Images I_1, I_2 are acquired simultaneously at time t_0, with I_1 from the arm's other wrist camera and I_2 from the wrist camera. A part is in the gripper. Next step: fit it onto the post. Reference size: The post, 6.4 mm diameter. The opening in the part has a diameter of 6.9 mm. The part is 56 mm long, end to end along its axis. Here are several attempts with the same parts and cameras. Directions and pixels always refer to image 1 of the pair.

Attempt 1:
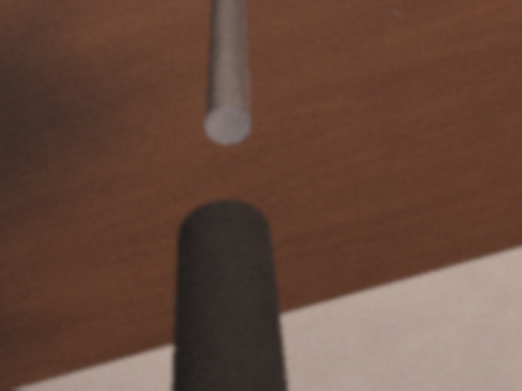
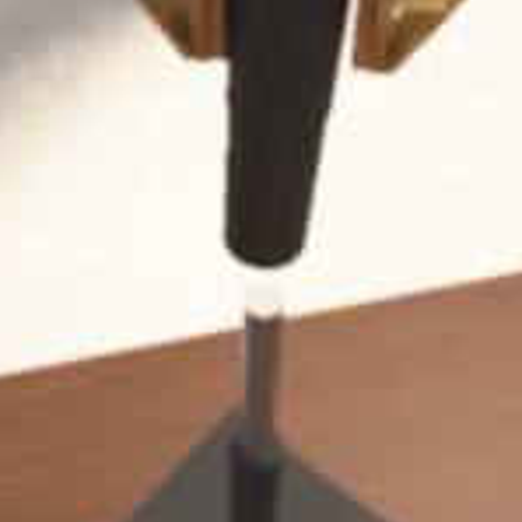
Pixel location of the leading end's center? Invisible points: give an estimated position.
(224, 235)
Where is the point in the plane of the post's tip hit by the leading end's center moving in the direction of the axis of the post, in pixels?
(225, 136)

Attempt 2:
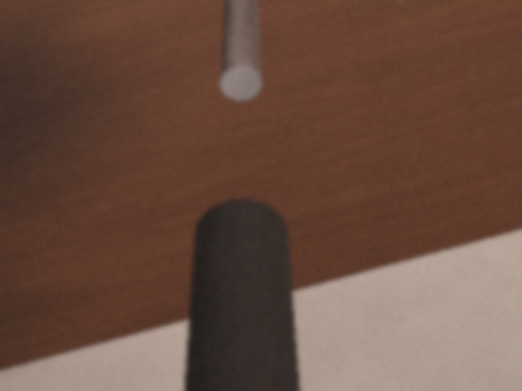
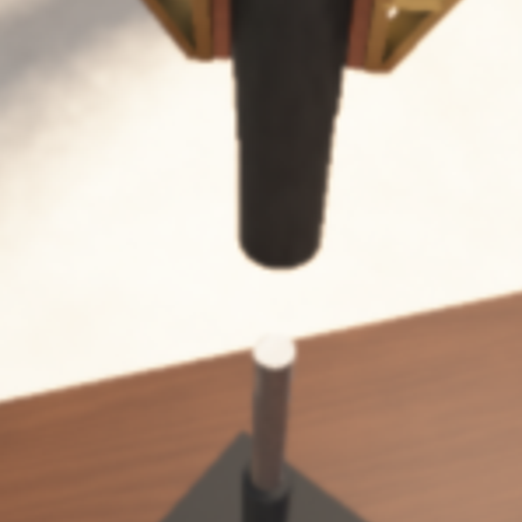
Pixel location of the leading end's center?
(241, 233)
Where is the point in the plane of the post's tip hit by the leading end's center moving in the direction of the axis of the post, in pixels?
(241, 83)

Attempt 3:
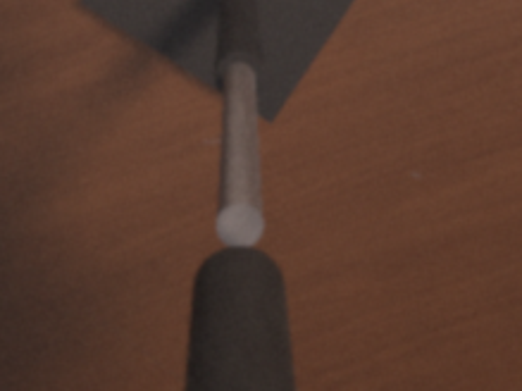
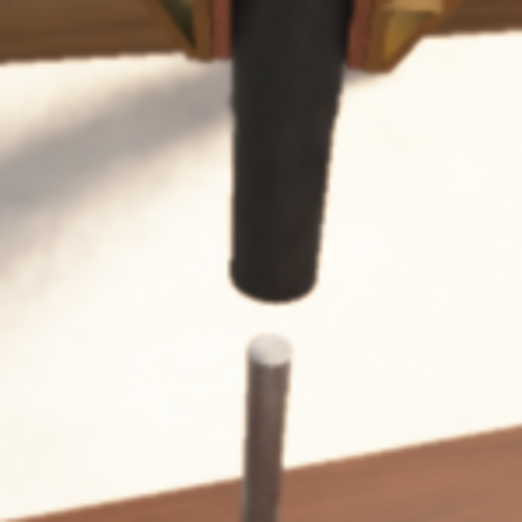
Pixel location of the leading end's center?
(238, 288)
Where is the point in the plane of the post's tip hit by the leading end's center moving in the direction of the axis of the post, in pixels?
(238, 225)
